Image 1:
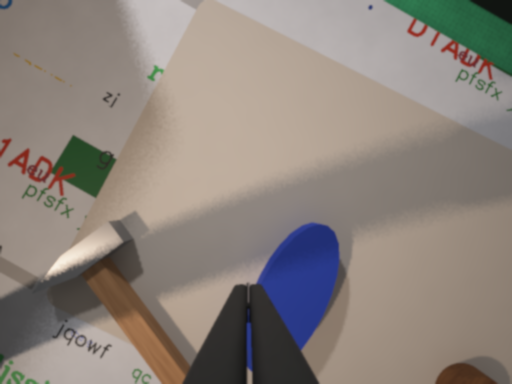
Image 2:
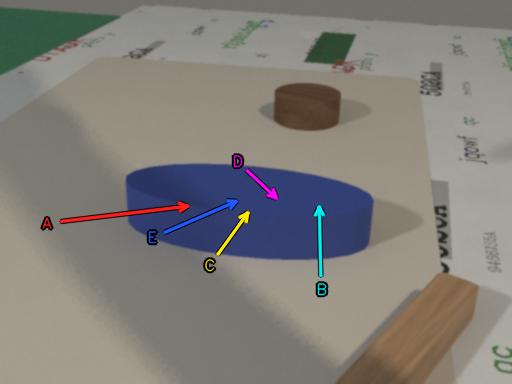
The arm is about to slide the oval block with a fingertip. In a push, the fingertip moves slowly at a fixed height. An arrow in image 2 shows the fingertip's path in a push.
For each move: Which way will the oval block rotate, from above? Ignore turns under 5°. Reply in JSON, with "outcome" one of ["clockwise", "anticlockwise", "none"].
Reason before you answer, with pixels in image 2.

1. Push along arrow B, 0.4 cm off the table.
Center of mass: (246, 208)
Path: (320, 275) to (319, 207)
Looking along the push, its line passes 5.1 cm right of the center of mass.
Pushing on the right turns it counterclockwise.
Answer: {"outcome": "anticlockwise"}
